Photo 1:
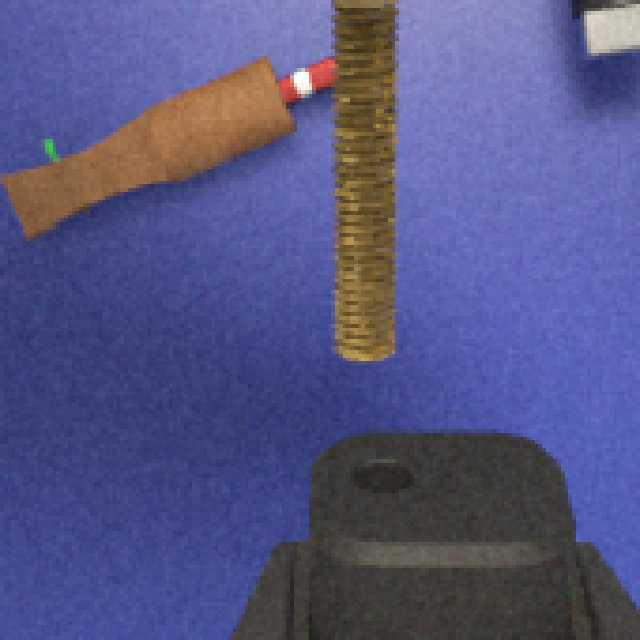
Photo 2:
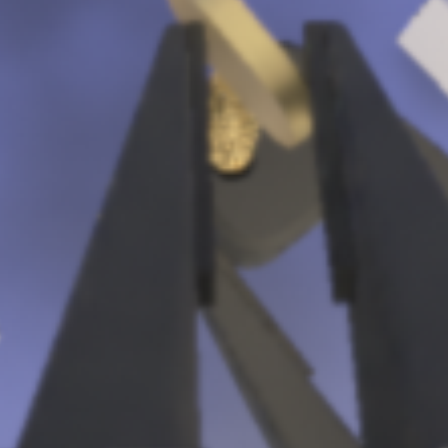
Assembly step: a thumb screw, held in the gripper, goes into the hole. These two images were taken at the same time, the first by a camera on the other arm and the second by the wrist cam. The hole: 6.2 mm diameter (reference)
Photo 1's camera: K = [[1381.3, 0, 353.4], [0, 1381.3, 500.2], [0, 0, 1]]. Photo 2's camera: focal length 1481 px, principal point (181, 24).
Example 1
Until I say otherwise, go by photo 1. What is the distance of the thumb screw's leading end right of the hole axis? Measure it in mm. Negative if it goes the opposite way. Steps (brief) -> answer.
Tip at (364, 350), hole at (384, 475)
Gap along the axis ≈ 14.1 mm
Pushed straight in, it lands at (364, 477)
Its miss has a component of 19.9 px left
Scale that way ≈ 9.91 px/mm
Offset = 19.9 / 9.91 = 2.0 mm
So: -2.0
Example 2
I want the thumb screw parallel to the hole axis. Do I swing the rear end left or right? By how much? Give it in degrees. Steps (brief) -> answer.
Tip at (364, 350)
30 mm back along its center line: (365, 22)
If it were straight, that would be at (366, 26)
The difference has a component of 1.4 px left
At about 11.86 px/mm, that's 1.4 / 11.86 = 0.1 mm
Its rear end leans asin(0.1 / 30) = 0° that way
So: 0 deg
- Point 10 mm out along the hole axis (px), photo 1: (385, 387)
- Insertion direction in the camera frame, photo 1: [0.00, 0.85, 0.53]
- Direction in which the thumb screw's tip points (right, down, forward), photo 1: [0.00, 0.88, 0.48]
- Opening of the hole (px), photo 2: (232, 156)
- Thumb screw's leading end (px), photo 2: (229, 147)
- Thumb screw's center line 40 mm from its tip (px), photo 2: (243, 53)
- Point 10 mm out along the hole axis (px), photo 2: (237, 142)
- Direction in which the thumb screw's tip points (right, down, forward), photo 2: [0.00, 0.32, 0.95]
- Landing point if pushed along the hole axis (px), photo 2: (221, 167)
